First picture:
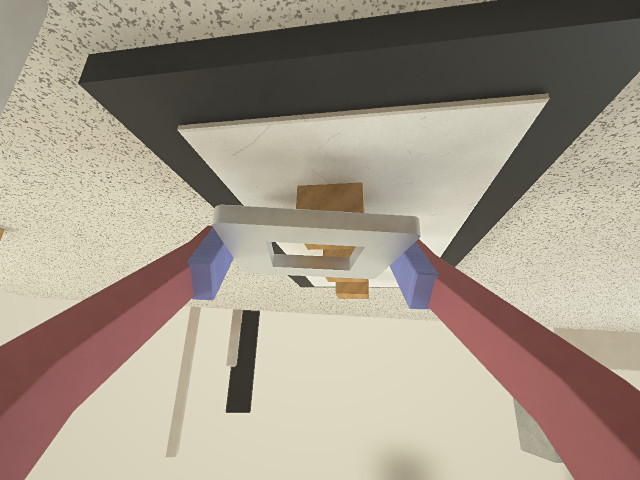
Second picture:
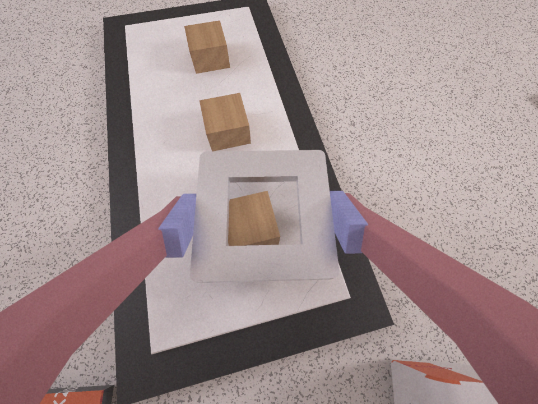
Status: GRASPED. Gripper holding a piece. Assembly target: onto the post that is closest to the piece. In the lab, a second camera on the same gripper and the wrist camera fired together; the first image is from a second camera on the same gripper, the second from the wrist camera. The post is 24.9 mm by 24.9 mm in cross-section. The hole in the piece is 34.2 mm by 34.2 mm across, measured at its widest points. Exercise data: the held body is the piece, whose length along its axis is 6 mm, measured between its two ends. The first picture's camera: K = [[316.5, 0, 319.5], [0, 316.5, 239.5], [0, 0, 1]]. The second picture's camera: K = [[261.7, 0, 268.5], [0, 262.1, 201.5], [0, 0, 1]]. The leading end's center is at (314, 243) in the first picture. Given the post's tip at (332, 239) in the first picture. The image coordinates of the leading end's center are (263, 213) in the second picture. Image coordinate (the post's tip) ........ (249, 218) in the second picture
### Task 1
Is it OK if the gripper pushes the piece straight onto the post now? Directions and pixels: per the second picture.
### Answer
No. Turn the piece 13.0° counterclockwise, as seen from its tail end. Shift the piece 7.3 mm left. Then push it straight on.
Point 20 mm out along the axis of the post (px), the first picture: (331, 289)
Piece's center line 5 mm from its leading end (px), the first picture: (313, 255)
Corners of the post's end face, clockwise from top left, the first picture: (294, 229), (363, 227), (364, 248), (307, 249)
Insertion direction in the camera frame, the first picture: [0.03, -0.94, 0.33]
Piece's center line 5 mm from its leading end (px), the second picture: (263, 209)
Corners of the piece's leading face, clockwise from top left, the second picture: (202, 157), (322, 155), (336, 279), (192, 283)
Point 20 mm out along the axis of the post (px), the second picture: (246, 203)
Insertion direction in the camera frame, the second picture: [-0.01, 0.37, 0.93]
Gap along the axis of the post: 1.3 mm
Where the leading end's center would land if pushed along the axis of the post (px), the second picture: (263, 214)
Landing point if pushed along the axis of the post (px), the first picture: (314, 240)
